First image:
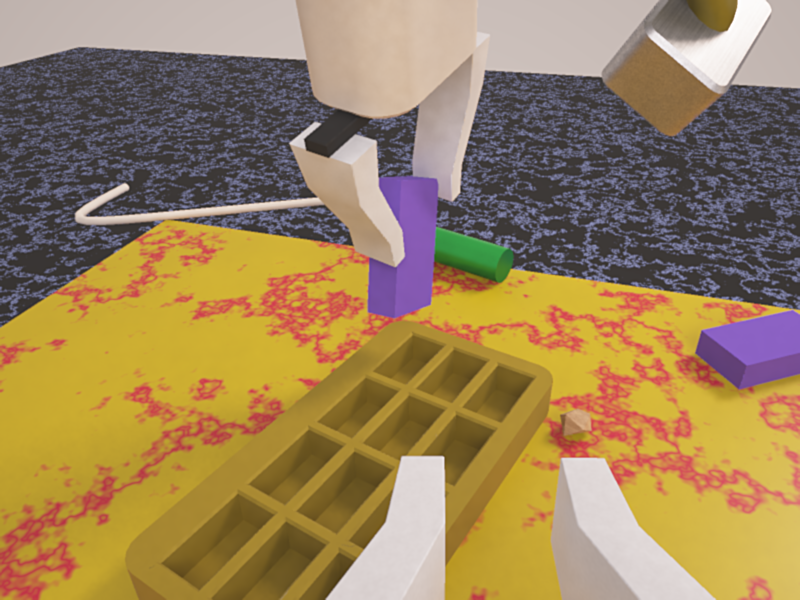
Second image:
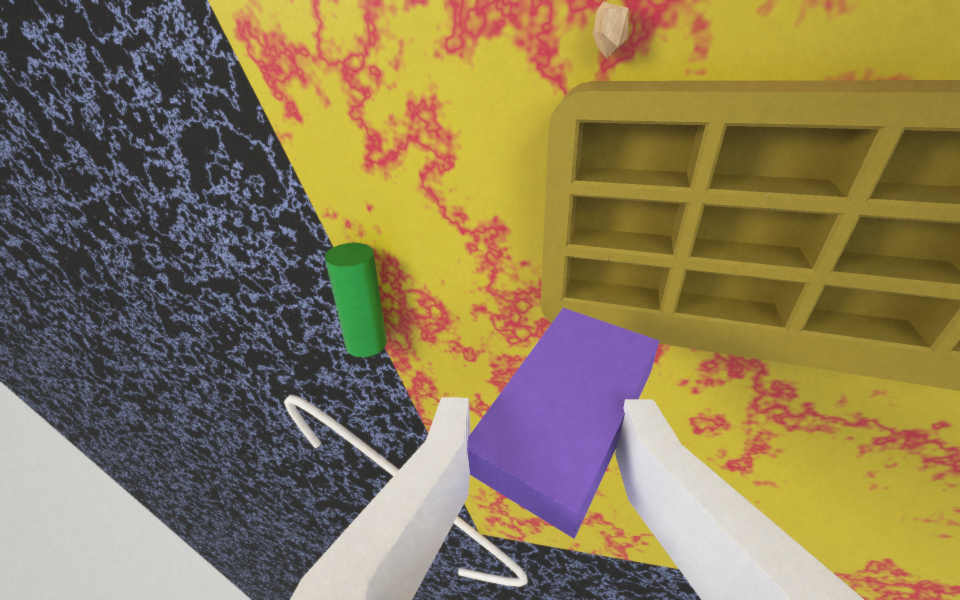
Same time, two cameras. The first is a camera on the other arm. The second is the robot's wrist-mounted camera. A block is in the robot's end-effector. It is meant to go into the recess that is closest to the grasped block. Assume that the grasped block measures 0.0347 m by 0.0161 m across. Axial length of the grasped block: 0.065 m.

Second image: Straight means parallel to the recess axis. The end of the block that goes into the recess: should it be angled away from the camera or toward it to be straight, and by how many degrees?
Away from the camera, 6°

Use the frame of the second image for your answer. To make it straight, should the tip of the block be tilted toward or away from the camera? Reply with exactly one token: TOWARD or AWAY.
AWAY

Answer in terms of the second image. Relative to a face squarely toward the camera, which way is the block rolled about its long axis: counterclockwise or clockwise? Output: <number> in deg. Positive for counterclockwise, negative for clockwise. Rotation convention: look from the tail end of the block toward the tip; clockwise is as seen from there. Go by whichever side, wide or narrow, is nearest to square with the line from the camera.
+15

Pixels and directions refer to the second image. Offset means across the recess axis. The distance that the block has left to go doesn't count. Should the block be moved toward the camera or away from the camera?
toward the camera
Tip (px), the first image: (400, 308)
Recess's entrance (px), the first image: (409, 356)
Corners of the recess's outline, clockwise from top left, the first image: (372, 369), (412, 333), (444, 344), (405, 382)
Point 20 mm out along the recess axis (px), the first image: (408, 325)
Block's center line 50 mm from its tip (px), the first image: (405, 209)
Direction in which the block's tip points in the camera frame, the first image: [-0.05, 0.97, 0.26]
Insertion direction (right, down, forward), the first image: [0.01, 0.85, 0.53]
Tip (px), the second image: (606, 338)
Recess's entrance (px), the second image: (613, 285)
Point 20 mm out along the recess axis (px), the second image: (610, 314)
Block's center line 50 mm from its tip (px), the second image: (542, 447)
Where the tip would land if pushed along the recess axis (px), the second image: (611, 295)
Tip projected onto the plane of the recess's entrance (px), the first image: (400, 353)
